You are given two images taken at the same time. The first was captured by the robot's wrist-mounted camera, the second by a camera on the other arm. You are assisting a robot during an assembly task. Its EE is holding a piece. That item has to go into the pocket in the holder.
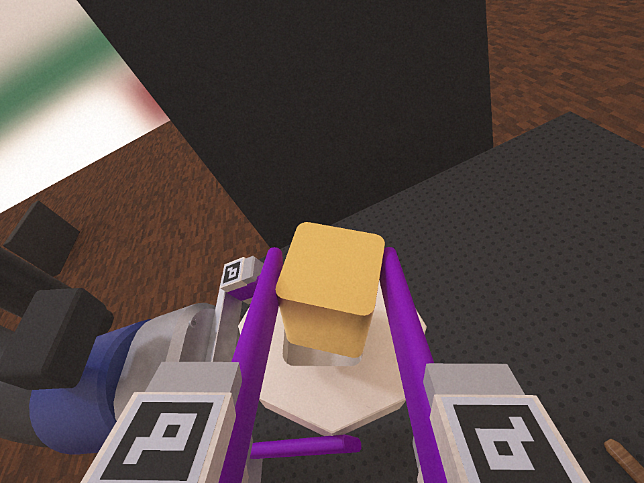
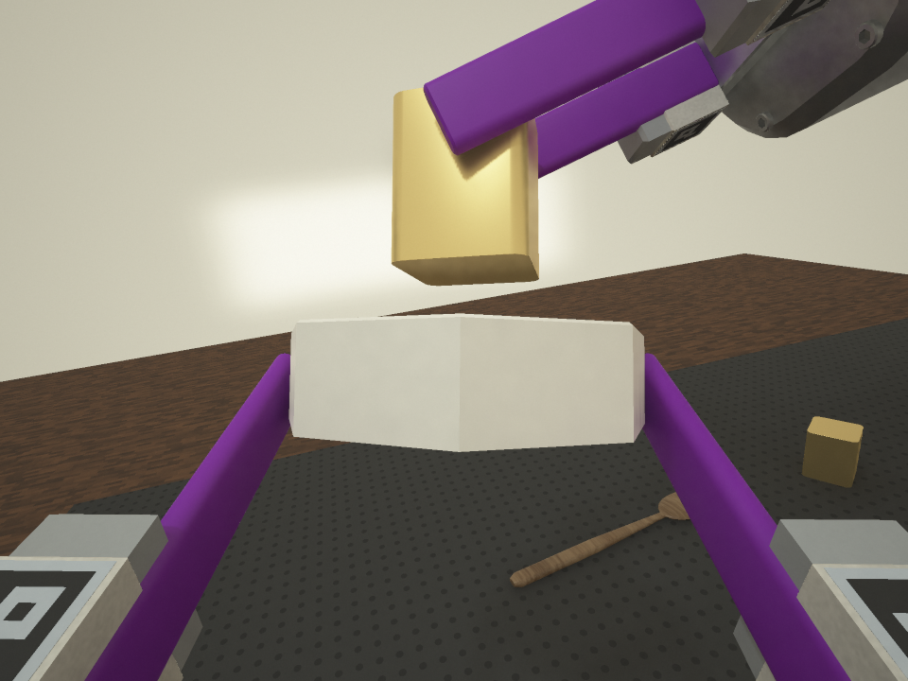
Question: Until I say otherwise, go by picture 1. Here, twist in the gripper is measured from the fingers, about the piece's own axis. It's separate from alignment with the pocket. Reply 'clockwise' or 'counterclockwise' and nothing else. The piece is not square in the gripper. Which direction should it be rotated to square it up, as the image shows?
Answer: counterclockwise
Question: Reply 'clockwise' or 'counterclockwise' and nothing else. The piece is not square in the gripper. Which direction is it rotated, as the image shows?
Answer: clockwise
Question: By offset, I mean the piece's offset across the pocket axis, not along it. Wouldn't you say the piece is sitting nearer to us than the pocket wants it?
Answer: Yes
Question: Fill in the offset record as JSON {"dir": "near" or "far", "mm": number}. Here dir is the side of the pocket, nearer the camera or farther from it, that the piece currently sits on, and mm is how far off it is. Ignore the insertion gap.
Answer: {"dir": "near", "mm": 0.6}
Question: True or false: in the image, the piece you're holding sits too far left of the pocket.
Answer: False
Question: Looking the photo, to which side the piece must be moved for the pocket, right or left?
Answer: Left
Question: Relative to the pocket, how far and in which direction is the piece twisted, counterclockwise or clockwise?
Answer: It's twisted 13° clockwise.
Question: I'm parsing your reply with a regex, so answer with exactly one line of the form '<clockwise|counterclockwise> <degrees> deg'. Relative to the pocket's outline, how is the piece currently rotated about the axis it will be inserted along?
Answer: clockwise 13 deg
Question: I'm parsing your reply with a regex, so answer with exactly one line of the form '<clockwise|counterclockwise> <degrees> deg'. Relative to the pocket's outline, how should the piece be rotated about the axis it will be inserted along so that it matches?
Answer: counterclockwise 13 deg
